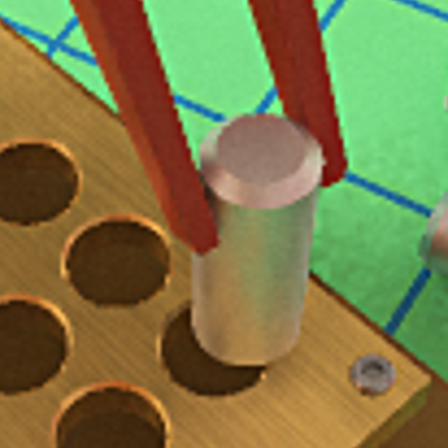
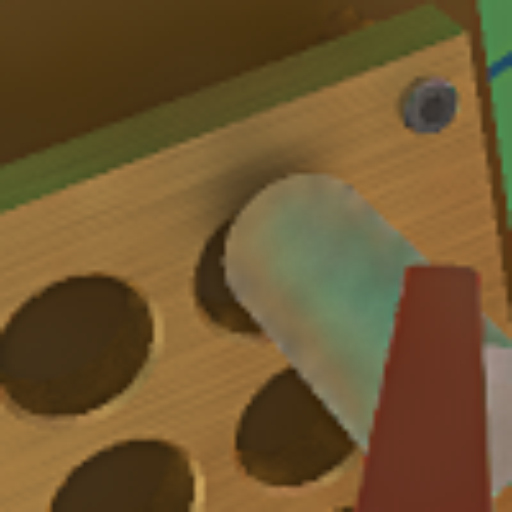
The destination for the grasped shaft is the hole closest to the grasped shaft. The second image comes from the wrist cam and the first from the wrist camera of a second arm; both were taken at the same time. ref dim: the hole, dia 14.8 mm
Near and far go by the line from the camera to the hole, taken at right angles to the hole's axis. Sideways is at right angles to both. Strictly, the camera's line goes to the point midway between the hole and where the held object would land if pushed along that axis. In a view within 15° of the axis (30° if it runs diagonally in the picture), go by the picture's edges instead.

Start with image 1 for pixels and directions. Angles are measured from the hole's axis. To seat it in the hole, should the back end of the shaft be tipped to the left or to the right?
left
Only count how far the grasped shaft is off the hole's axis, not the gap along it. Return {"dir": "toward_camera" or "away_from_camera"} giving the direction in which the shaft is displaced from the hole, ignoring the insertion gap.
{"dir": "away_from_camera"}
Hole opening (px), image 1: [215, 345]
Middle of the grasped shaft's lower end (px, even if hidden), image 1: [245, 328]
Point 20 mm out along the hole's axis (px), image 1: [216, 265]
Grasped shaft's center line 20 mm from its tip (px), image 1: [253, 240]
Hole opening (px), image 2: [273, 270]
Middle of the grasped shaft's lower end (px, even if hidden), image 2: [289, 237]
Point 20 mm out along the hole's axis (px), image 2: [367, 378]
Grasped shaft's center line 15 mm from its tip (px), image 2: [357, 309]
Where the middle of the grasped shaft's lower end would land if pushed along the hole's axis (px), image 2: [282, 228]
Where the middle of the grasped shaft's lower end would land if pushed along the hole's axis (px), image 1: [245, 335]
